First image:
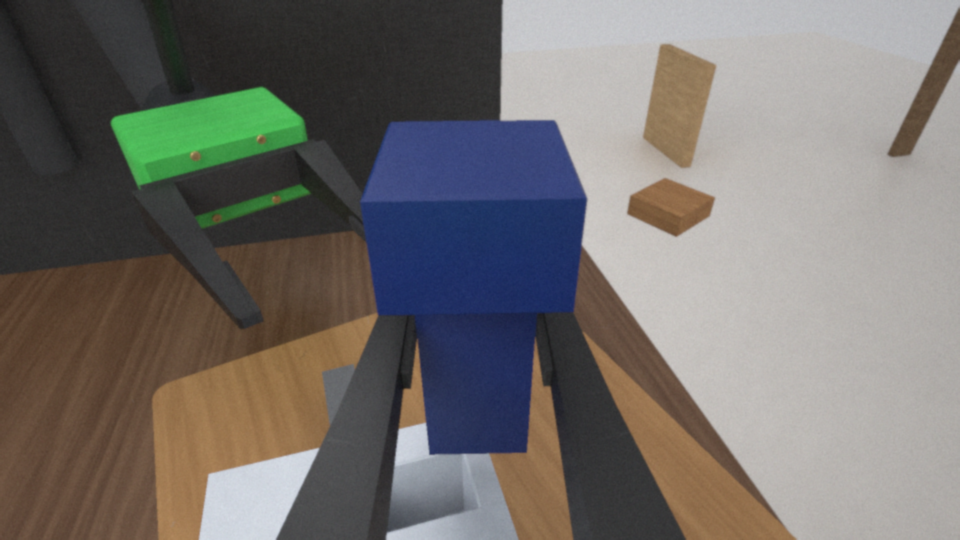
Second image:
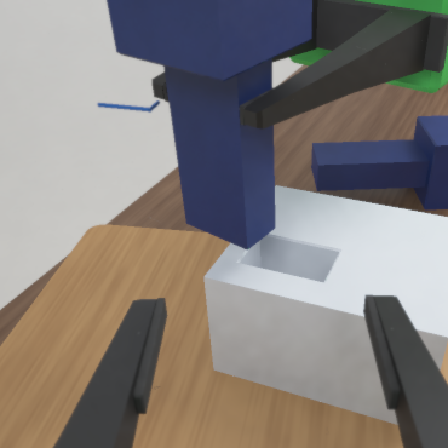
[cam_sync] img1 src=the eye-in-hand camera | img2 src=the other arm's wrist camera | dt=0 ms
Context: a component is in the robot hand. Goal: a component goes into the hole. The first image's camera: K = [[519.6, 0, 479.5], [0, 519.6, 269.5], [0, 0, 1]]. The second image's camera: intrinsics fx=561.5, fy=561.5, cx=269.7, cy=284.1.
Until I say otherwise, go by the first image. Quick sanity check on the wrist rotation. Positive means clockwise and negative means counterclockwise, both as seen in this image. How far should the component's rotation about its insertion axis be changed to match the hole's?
-15°
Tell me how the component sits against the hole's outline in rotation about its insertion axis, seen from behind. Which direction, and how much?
Clockwise, 15 degrees
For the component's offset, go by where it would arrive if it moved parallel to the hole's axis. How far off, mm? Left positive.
-23.5 mm
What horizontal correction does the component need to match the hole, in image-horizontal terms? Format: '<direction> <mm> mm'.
left 23.5 mm
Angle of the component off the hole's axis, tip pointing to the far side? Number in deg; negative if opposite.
-1
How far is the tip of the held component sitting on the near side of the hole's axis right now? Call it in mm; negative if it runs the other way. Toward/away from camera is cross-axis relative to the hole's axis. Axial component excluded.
-11.6
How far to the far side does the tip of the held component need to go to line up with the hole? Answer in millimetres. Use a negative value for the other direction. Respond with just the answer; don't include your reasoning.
-11.6
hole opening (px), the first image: (417, 489)
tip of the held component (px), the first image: (477, 430)
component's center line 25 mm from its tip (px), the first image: (477, 383)
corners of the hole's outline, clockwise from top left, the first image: (359, 473), (461, 448), (478, 505), (366, 537)
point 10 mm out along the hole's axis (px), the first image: (415, 473)
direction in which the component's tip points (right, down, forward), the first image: [0.01, 0.82, 0.57]
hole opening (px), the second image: (290, 255)
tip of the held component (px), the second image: (230, 225)
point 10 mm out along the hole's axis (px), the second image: (290, 237)
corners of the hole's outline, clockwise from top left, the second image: (260, 233), (339, 250), (323, 281), (239, 261)
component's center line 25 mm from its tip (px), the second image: (226, 174)
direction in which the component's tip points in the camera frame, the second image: [0.02, 0.77, 0.64]
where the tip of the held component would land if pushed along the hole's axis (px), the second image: (232, 253)
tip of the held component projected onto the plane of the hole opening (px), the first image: (478, 454)
